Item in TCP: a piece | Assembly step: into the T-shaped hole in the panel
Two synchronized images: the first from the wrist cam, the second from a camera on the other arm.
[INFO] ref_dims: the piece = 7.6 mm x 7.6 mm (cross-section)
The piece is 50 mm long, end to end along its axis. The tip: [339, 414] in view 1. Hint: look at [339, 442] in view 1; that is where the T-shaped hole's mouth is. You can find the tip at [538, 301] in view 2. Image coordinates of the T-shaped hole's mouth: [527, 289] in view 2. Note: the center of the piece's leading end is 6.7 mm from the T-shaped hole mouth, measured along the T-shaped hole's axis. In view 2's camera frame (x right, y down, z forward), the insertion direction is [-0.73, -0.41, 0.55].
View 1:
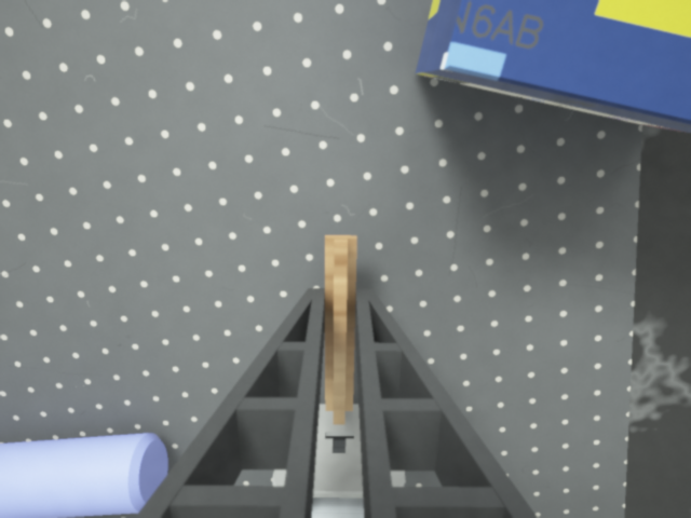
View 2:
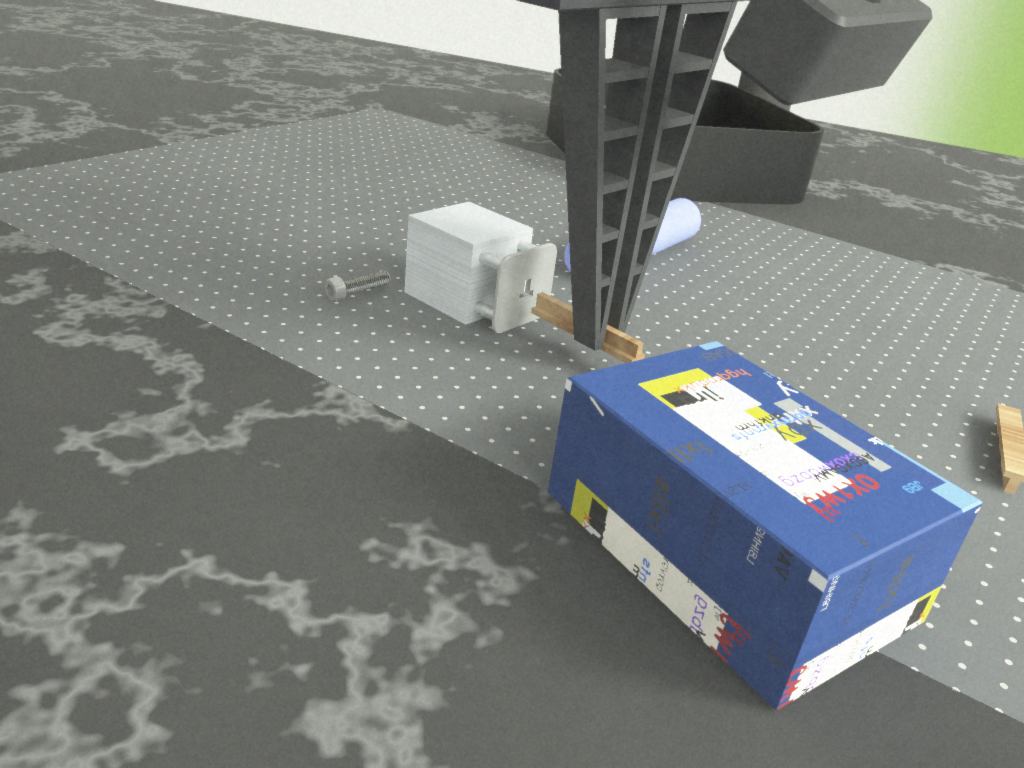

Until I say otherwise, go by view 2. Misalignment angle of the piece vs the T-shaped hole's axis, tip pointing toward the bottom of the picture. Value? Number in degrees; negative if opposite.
-1
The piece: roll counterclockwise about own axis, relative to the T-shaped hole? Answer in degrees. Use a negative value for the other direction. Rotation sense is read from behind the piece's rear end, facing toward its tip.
2
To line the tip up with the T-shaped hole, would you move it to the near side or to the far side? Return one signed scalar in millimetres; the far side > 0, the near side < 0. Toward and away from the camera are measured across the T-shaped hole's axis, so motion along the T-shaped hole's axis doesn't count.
-1
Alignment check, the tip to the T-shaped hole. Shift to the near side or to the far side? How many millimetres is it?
near side, 1 mm
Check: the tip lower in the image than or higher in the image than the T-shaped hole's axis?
lower
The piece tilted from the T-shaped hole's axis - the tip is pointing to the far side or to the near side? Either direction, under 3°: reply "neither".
neither
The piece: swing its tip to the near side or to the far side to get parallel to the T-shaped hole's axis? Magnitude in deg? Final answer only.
near side, 2°
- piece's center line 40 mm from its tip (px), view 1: [340, 279]
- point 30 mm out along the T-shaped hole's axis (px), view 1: [335, 346]
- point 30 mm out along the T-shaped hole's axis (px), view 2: [586, 317]
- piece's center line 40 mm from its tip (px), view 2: [618, 342]
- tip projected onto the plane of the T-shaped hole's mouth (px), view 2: [526, 295]
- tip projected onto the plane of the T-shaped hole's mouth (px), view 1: [339, 434]
